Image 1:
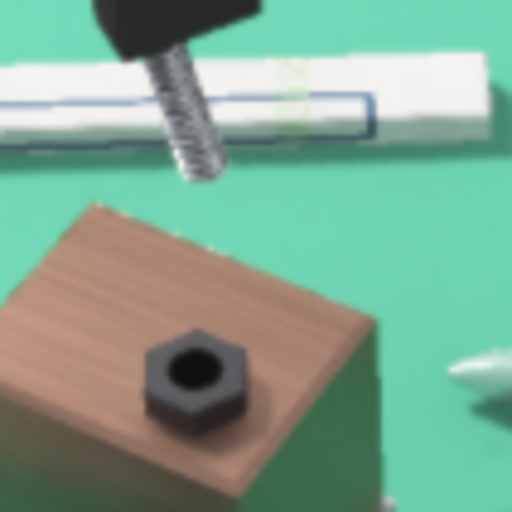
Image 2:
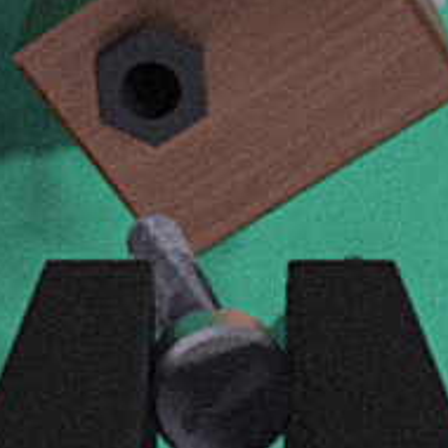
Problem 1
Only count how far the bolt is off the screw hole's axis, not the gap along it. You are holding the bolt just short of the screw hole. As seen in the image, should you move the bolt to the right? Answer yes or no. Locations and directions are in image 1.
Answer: No
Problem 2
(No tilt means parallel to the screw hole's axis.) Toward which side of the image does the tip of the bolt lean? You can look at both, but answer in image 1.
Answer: Right
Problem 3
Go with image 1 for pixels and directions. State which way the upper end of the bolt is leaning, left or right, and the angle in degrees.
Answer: Left, 12 degrees
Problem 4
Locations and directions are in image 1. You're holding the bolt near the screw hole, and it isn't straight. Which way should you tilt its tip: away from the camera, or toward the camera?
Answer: away
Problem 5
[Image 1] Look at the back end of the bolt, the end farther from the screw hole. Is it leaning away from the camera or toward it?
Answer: Away
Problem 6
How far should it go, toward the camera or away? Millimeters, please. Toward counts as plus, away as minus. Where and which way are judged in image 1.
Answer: +3.1 mm
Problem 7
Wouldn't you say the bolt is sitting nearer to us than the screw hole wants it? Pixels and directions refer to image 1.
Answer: No
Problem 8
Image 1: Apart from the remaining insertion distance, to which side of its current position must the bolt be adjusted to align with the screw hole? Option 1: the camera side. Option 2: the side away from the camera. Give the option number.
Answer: 1
